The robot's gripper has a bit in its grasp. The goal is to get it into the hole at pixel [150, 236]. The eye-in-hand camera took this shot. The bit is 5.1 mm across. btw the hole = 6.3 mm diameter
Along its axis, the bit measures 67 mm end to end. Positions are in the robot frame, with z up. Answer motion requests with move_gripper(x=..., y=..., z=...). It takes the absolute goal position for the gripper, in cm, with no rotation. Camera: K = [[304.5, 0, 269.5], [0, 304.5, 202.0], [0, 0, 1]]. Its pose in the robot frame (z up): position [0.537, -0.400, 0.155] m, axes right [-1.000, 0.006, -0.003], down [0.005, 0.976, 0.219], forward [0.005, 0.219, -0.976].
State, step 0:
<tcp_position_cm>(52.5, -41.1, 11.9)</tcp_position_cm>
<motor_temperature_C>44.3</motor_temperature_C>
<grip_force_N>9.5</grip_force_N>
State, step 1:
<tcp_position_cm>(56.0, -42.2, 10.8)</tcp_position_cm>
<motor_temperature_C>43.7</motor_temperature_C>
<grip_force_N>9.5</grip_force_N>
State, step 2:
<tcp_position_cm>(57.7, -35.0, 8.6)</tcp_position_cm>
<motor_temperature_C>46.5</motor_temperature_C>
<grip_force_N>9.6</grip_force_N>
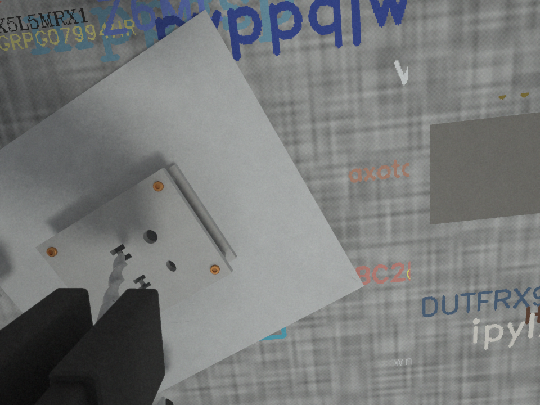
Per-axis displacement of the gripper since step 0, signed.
(5.2, 6.1, -3.3)
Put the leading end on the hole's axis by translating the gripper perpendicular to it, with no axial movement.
move_gripper(x=57.0, y=-35.5, z=8.6)
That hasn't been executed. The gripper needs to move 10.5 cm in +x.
move_gripper(x=68.2, y=-35.0, z=8.6)
